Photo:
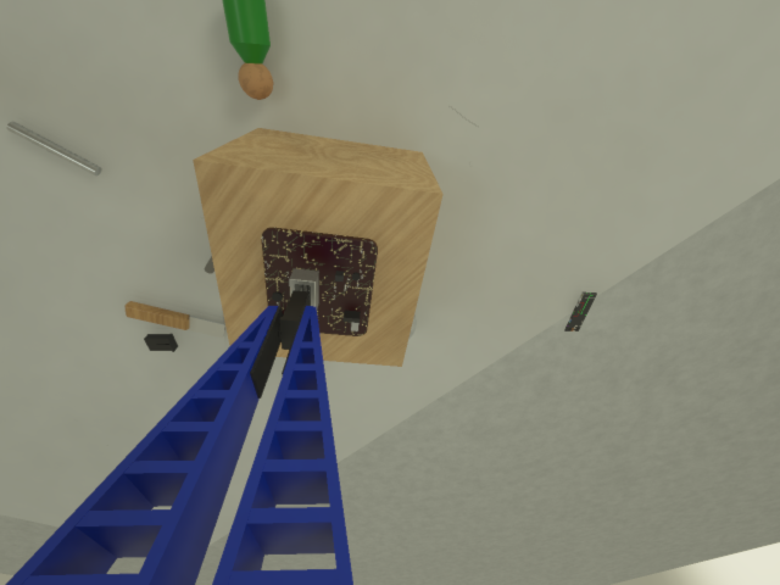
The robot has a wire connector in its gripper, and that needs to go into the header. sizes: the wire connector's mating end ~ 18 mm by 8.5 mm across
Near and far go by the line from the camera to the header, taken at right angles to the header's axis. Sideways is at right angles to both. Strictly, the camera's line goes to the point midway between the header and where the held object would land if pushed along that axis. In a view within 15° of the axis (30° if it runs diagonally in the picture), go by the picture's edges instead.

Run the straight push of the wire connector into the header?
Yes. It's lined up and straight, so slide it straight in.

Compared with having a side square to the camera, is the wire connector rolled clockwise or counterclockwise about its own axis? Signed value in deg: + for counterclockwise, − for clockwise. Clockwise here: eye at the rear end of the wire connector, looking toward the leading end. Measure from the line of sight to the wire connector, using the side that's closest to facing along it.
15.1

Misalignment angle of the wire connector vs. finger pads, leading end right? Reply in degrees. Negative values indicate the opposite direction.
0.1

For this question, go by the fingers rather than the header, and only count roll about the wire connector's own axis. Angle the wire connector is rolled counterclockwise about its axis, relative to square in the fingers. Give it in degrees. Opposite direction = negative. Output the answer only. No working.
-6.5
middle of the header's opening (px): [302, 298]
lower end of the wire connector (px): [301, 304]
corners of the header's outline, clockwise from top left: [294, 283], [310, 285], [310, 311], [295, 310]
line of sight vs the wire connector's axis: 39.2 degrees
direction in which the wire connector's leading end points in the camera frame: [-0.02, -0.57, 0.82]
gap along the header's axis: 5.6 mm
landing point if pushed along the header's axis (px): [303, 298]
